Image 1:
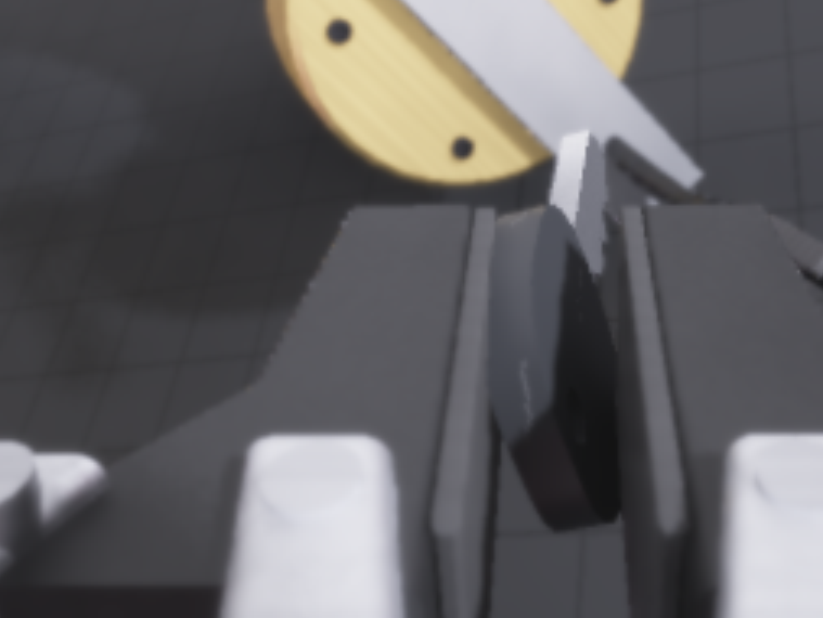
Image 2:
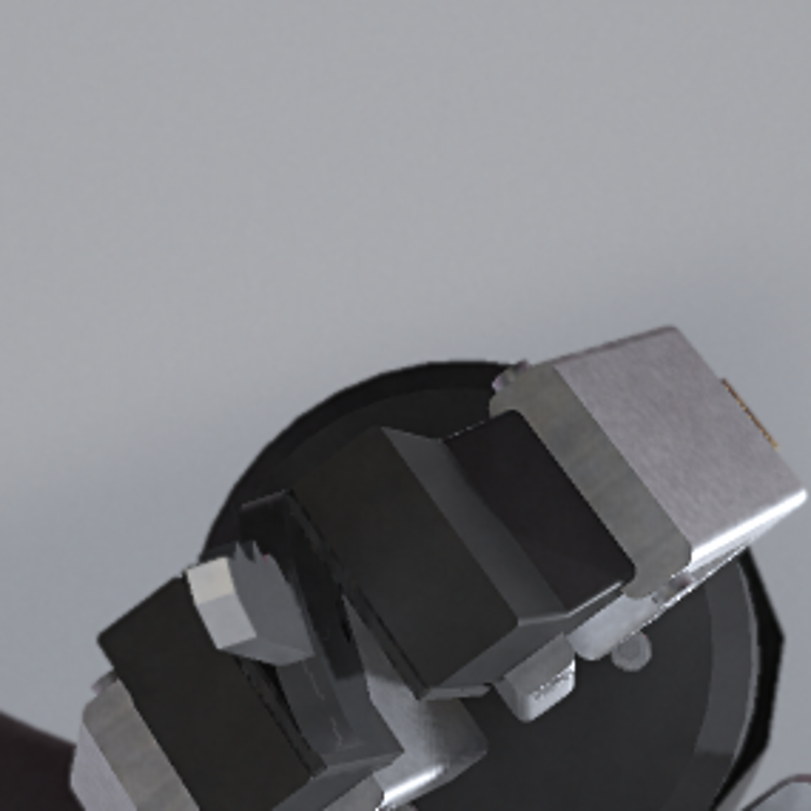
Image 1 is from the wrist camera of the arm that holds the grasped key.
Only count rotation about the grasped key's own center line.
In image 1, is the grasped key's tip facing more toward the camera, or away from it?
away
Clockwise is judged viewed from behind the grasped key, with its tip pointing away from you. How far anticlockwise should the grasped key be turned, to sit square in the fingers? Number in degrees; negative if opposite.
-18
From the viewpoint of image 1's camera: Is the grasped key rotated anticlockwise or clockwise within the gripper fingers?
anticlockwise
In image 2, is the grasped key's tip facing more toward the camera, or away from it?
toward
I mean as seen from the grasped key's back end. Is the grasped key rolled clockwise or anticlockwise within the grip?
anticlockwise
